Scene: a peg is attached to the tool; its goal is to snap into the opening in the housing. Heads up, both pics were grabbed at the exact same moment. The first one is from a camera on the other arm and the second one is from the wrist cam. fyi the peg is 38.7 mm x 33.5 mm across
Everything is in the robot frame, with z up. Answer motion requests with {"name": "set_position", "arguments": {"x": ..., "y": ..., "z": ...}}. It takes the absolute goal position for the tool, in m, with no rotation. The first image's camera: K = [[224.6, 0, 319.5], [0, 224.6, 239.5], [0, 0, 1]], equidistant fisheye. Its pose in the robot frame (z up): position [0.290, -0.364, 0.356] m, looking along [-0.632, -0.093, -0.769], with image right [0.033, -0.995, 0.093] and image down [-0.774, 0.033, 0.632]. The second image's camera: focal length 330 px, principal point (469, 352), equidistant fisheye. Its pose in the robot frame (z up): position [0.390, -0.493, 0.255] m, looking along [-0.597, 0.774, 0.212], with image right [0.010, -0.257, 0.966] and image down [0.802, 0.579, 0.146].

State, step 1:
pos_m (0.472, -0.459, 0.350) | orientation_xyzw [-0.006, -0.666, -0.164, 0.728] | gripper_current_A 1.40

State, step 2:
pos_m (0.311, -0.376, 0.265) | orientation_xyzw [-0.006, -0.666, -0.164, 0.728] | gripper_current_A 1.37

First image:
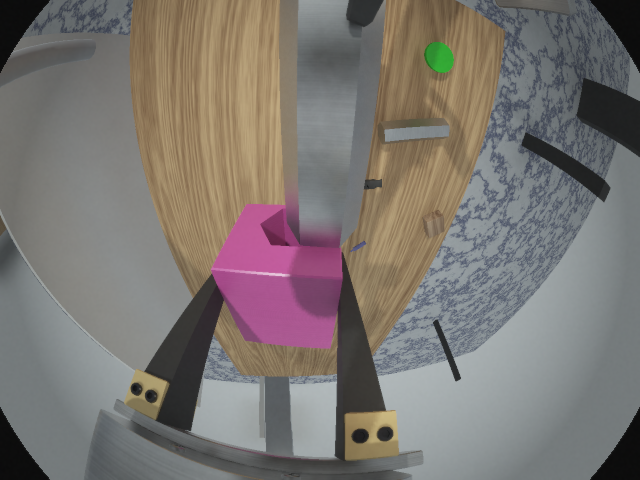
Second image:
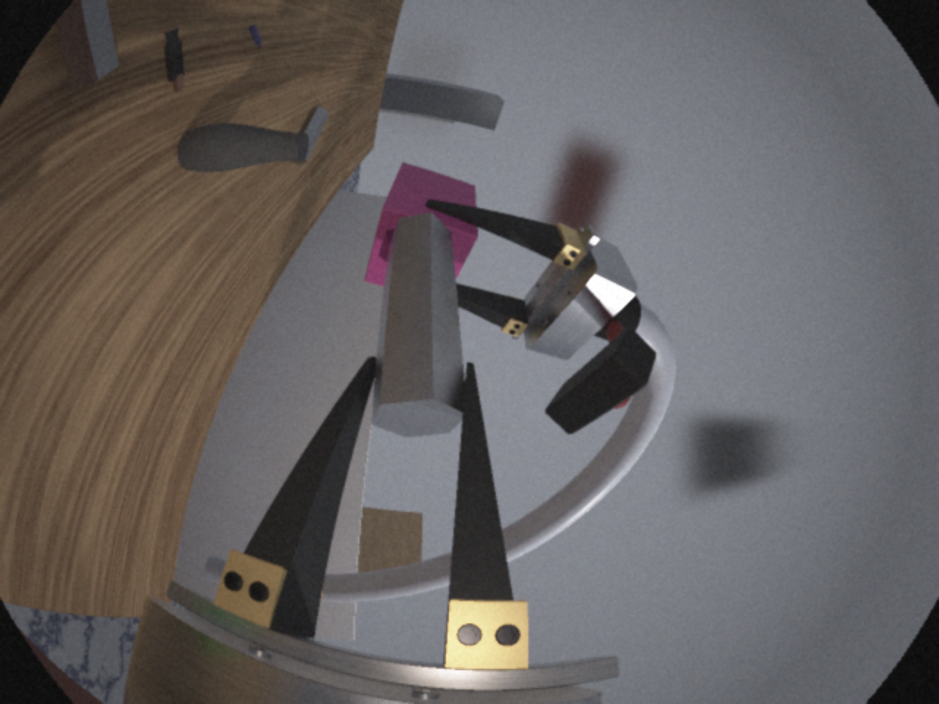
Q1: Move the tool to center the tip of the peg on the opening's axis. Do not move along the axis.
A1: {"name": "set_position", "arguments": {"x": 0.311, "y": -0.361, "z": 0.259}}
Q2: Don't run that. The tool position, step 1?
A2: (0.472, -0.459, 0.350)
